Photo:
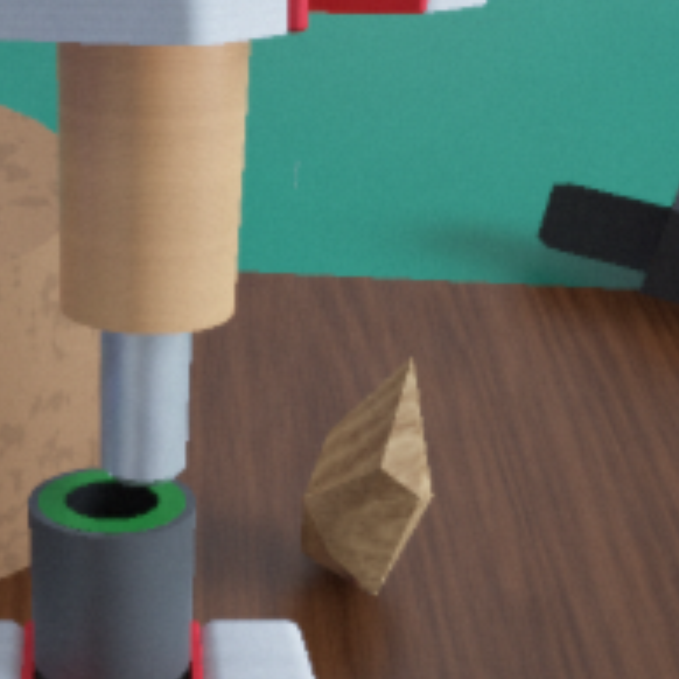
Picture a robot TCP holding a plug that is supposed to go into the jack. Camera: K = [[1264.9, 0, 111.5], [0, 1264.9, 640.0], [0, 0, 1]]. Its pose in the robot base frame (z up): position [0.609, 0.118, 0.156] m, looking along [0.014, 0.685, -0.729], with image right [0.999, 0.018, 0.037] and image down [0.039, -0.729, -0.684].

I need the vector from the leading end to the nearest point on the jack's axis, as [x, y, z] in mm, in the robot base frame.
[-2.0, 0.5, -0.2]
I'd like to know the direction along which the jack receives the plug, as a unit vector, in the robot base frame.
[0.04, -0.27, -0.96]
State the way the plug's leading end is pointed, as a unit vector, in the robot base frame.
[0.03, -0.25, -0.97]
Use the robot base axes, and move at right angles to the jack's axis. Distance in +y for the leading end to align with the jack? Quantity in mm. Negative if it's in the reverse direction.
0.5
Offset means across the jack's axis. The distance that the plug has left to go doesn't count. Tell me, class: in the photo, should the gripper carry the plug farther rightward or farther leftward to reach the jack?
It should carry it farther leftward.
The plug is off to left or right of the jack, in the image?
Right
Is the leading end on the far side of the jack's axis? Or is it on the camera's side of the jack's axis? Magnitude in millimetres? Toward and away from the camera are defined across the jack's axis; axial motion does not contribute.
0.6 mm to the camera's side
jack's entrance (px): (111, 500)
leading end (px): (142, 474)
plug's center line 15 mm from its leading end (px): (148, 238)
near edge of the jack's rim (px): (111, 520)
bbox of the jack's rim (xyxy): [65, 480, 158, 520]
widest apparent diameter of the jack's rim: 94 px
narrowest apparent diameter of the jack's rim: 40 px
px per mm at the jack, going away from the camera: 6.5
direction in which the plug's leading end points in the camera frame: [-0.01, 0.85, 0.53]
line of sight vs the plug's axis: 65.4 degrees
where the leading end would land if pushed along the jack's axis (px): (141, 504)
